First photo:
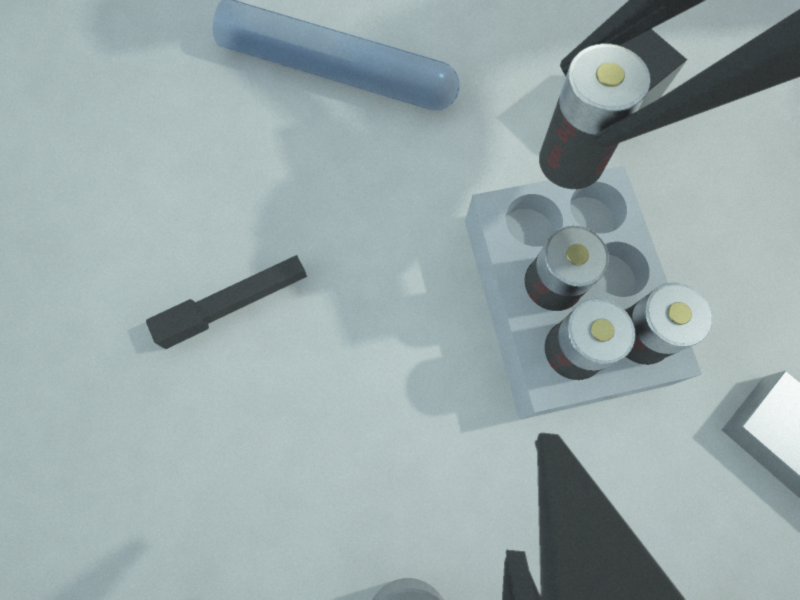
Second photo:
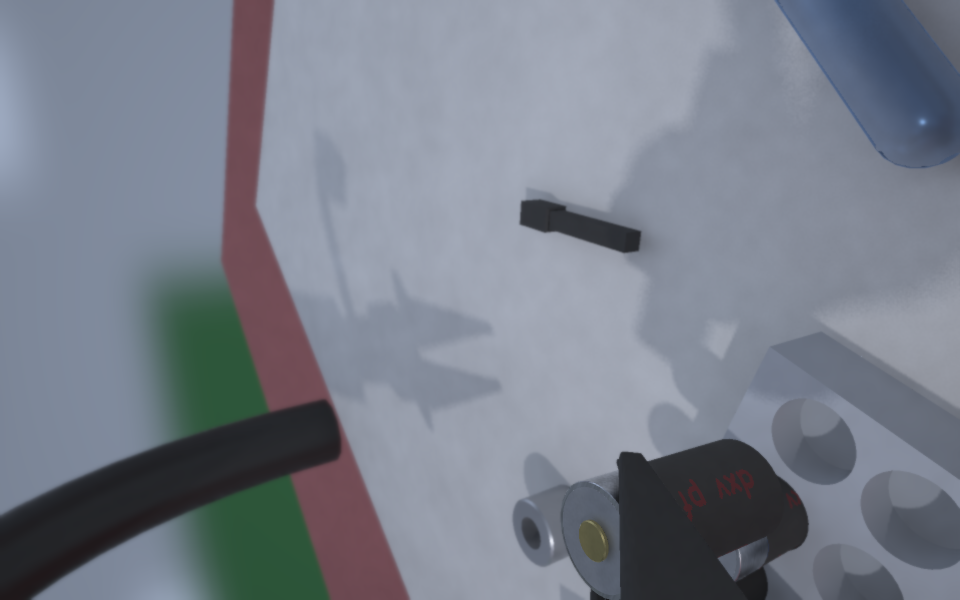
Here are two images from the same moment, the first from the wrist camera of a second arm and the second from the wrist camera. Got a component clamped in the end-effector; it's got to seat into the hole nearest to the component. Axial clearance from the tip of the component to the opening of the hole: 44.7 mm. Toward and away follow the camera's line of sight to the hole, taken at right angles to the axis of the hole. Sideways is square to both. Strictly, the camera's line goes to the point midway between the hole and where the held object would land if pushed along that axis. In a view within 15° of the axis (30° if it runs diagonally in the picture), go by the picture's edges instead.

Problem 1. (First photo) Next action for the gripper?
Swing the component's rear end 3.4° right, pivoting on its leading end. Shift the component 1.3 mm left and 6.5 mm towards the camera. Then guide it straight in.
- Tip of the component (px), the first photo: [571, 161]
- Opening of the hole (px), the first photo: [534, 219]
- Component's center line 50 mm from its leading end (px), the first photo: [609, 76]
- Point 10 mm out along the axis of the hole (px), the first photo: [539, 210]
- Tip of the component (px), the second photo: [739, 487]
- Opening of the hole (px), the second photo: [811, 441]
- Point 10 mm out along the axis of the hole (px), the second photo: [792, 449]
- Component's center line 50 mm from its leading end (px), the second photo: [595, 539]
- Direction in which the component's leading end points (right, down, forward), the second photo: [0.86, -0.08, 0.51]
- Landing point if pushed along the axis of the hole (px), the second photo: [832, 444]
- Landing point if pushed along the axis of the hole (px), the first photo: [543, 210]
